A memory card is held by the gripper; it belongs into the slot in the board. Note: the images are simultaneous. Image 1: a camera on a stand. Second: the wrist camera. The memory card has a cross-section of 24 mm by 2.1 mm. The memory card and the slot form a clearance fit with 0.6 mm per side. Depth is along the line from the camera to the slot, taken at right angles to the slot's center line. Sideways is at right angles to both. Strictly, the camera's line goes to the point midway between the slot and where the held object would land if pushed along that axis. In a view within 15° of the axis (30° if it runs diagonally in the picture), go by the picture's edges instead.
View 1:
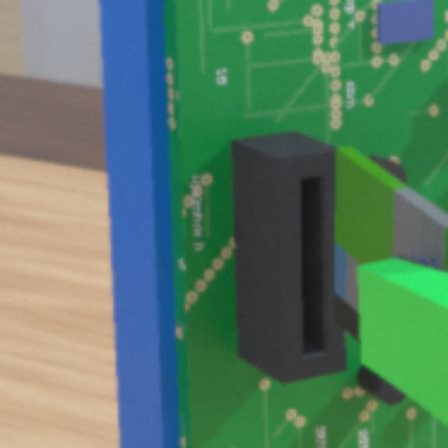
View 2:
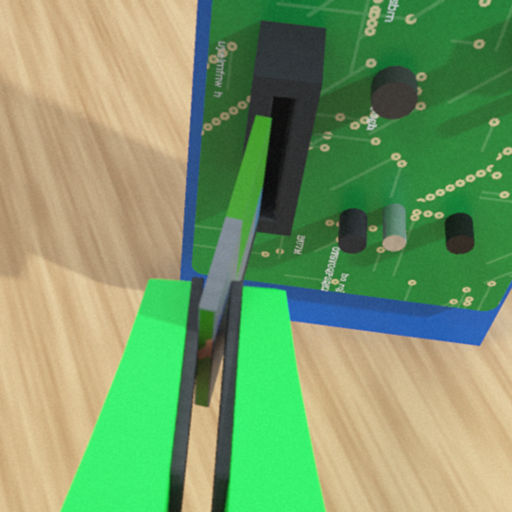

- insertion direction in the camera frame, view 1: [-0.55, -0.22, 0.80]
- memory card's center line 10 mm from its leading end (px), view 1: (373,259)
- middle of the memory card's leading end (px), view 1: (342,234)
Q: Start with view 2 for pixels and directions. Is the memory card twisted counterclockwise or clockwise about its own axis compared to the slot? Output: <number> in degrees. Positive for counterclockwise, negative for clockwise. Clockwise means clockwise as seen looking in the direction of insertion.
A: +1
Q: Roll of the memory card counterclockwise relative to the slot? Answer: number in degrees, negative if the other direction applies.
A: +1
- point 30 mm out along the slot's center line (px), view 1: (429,325)
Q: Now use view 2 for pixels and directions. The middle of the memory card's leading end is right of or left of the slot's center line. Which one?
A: left
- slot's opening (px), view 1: (313,267)
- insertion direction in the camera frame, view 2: [0.13, -0.81, 0.57]
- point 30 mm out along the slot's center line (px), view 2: (257,308)
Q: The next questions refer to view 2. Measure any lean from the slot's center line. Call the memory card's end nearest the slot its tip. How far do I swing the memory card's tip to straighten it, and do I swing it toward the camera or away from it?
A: 4°, away from the camera
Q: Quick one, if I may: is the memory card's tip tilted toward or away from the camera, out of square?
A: Toward
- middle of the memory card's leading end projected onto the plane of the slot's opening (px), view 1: (295,212)
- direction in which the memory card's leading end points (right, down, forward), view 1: [-0.45, -0.31, 0.84]
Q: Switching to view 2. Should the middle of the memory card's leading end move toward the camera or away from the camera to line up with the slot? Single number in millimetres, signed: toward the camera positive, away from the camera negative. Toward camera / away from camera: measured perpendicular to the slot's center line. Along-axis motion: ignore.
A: -8.2
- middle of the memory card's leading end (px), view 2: (256,178)
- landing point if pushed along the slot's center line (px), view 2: (263,120)
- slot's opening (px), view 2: (273,163)
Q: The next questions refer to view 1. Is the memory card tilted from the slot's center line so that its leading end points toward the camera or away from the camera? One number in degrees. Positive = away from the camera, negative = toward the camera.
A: +3
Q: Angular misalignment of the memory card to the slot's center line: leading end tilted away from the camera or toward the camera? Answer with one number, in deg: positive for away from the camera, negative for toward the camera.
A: +3
